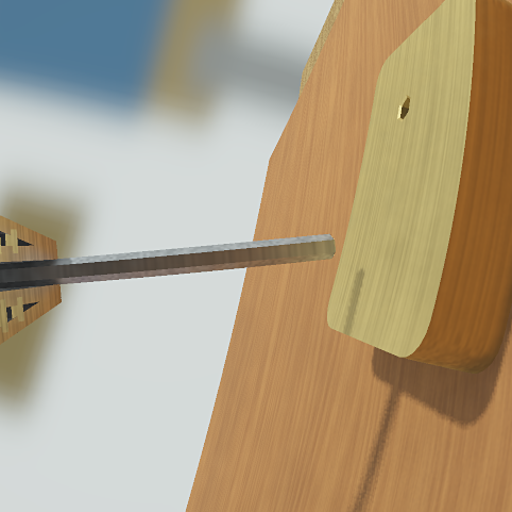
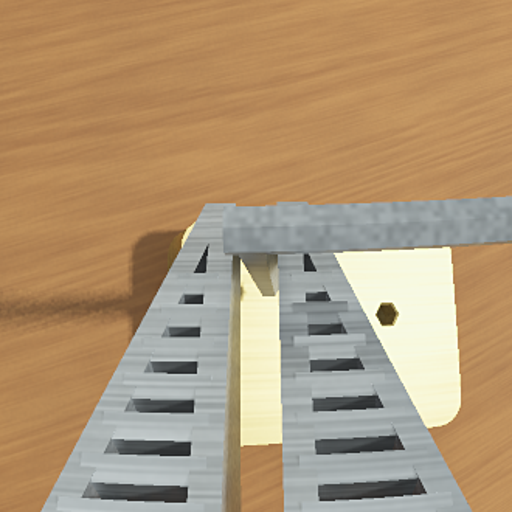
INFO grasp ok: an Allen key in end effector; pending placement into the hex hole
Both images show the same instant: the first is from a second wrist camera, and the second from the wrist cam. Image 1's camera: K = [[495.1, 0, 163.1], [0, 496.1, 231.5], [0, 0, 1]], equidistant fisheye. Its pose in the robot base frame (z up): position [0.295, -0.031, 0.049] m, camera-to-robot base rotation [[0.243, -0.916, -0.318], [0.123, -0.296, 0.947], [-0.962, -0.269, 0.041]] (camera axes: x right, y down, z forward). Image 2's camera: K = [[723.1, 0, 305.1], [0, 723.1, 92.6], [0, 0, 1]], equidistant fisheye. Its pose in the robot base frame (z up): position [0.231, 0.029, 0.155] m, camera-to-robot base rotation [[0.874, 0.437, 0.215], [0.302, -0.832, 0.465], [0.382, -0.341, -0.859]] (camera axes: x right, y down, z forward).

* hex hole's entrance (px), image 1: [403, 108]
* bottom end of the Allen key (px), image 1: [332, 246]
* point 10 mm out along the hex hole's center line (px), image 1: [358, 91]
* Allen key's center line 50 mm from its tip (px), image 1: [73, 270]
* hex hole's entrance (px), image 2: [387, 314]
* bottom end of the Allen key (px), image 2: [268, 285]
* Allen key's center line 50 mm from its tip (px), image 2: [260, 260]
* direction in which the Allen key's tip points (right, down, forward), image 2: [-0.03, 0.33, 0.94]
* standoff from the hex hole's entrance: 7 mm
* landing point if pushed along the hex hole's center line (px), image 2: [257, 289]
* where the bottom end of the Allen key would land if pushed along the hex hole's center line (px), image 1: [364, 255]
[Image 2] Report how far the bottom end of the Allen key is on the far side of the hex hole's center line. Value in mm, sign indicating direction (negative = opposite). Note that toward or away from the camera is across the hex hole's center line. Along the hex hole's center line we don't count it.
-28
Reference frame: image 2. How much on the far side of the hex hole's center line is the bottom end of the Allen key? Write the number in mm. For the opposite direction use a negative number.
-28
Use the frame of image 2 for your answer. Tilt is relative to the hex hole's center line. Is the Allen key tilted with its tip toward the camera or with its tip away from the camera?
It's tilted 21° with its tip away from the camera.
